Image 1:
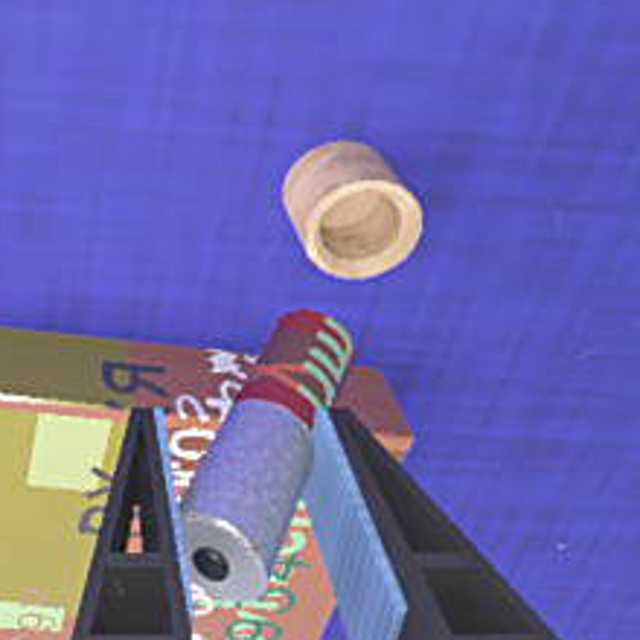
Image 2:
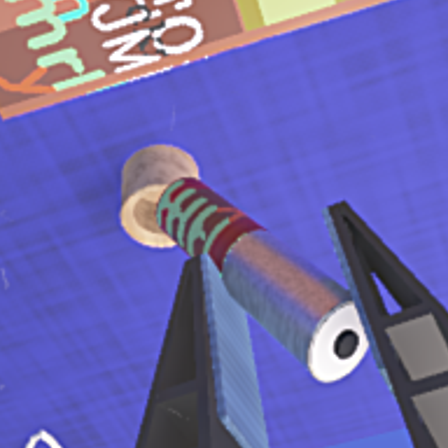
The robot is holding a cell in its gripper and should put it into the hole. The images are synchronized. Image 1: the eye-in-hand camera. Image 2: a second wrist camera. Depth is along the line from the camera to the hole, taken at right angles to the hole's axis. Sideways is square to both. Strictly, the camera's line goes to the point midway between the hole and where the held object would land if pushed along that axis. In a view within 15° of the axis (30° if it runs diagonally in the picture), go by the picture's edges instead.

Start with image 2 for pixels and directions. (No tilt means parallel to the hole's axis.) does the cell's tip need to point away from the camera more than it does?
no

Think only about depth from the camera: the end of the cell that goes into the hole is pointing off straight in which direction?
Away from the camera

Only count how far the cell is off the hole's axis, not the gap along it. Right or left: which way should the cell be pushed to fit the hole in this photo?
It should be pushed to the left.

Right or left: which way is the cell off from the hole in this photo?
It's off to the right.

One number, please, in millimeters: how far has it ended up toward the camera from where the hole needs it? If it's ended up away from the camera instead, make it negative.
+17.4 mm

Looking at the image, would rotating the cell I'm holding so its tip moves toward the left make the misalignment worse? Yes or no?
Yes

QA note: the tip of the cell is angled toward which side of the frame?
Left

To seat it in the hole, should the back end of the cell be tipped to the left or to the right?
left
